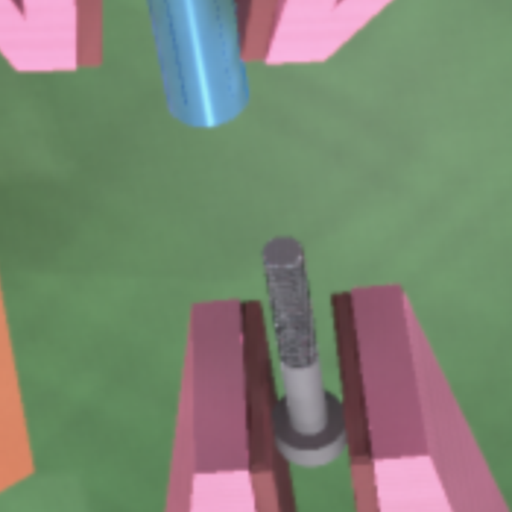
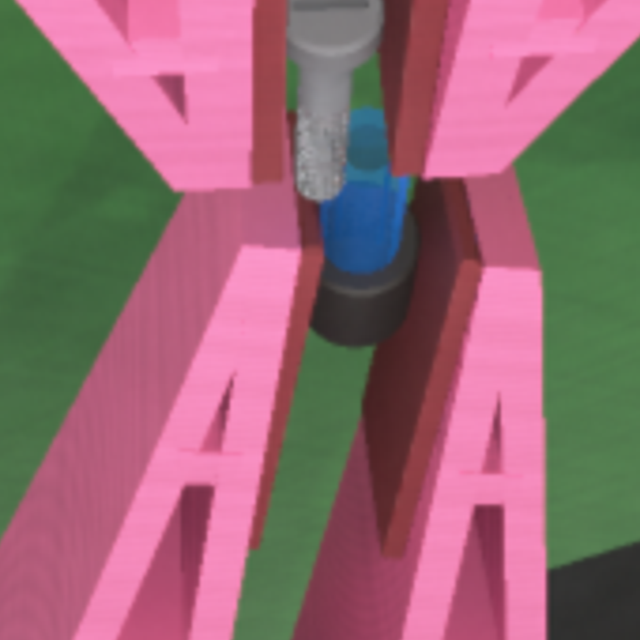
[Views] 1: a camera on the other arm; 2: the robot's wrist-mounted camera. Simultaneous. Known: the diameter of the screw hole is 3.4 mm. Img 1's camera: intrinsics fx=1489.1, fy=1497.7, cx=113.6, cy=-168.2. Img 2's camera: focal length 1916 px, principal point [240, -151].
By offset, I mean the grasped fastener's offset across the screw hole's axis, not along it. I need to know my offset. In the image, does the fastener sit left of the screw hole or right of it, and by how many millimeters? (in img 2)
Left of it, 2.8 mm
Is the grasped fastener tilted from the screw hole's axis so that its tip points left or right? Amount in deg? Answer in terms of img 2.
0 degrees
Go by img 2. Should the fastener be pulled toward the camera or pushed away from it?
pushed
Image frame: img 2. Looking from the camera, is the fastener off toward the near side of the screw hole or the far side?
Near side
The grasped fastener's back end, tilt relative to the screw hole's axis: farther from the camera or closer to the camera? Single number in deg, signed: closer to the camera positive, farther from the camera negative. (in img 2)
0
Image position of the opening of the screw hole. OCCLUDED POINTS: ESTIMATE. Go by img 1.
[208, 98]
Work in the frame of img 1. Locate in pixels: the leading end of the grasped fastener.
[282, 250]
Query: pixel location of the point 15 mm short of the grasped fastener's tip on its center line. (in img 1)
[304, 392]
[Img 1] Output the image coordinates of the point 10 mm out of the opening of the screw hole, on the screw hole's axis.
[226, 200]
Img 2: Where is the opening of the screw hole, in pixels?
[367, 147]
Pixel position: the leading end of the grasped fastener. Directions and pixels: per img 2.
[319, 179]
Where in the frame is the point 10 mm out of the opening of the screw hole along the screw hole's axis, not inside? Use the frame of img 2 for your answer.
[375, 72]
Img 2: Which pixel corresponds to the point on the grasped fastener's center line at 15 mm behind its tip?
[326, 53]
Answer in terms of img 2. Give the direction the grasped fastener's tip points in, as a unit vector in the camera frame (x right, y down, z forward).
[0.01, 0.58, 0.81]
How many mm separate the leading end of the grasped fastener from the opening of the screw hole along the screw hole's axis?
9.0 mm
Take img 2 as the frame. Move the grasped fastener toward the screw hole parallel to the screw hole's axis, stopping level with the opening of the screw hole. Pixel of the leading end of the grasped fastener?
[315, 242]
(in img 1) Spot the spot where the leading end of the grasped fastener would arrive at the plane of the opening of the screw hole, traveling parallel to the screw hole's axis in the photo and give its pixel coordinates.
[267, 155]
